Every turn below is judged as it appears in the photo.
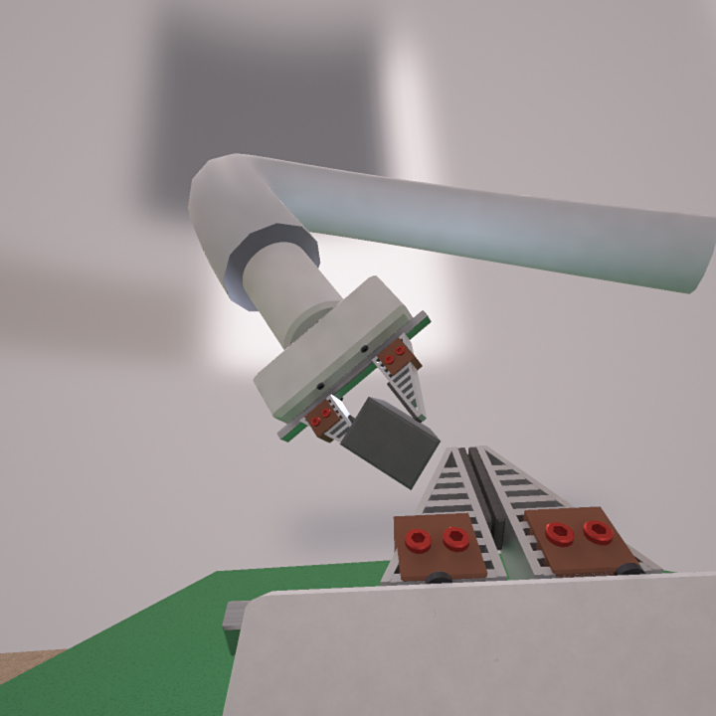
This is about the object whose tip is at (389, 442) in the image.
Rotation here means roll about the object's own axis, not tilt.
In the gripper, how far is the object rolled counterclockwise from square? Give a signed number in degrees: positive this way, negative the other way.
19

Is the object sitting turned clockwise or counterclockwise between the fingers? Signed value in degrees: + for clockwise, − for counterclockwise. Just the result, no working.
-19
